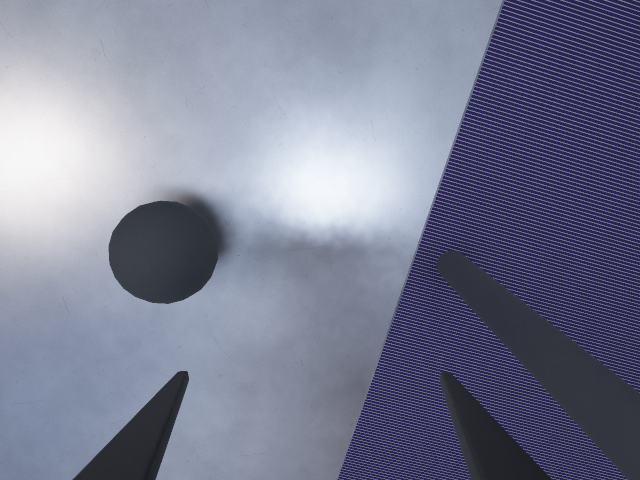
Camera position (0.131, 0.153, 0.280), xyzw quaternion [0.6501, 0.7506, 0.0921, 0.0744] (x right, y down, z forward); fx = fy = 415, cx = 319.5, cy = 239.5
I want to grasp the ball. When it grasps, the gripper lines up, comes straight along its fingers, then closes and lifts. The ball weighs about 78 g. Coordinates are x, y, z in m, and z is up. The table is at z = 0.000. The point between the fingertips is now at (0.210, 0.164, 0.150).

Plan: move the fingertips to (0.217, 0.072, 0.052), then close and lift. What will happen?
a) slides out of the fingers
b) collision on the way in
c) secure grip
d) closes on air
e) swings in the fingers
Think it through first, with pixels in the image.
Open fingertips: (76, 272) and (230, 273)
Their height above the table: 0.052 m
Way in: clear.
The fingers overlap it by 0.009 m from their tips.
They meet a corner or a slope.
That's too steep for friction to hold.
Answer: a
